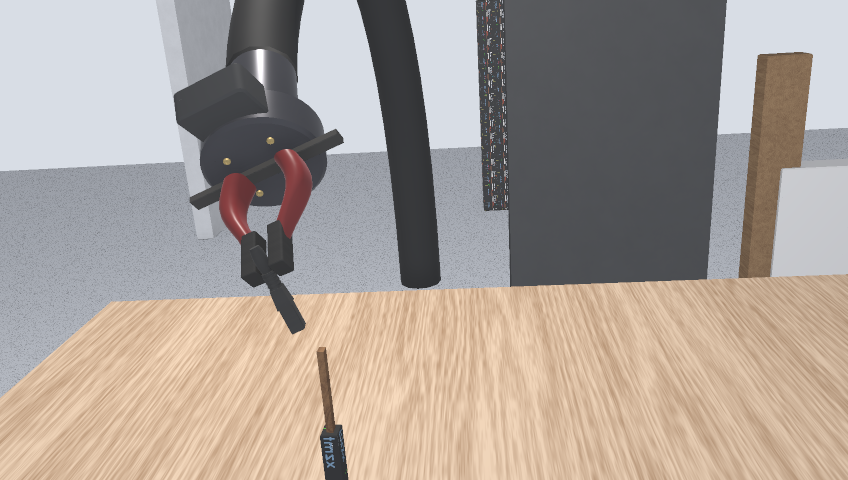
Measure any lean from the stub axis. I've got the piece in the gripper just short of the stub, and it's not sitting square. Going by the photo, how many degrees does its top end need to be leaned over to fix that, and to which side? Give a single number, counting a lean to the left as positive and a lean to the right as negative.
-20°
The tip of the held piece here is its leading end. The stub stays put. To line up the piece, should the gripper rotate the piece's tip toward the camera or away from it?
Rotate the tip 8° away from the camera.
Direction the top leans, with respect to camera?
Away from the camera.
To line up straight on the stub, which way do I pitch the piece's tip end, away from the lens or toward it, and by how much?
Away from the lens, 8°
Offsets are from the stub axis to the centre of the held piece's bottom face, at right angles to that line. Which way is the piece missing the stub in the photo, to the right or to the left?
It's missing it to the left.
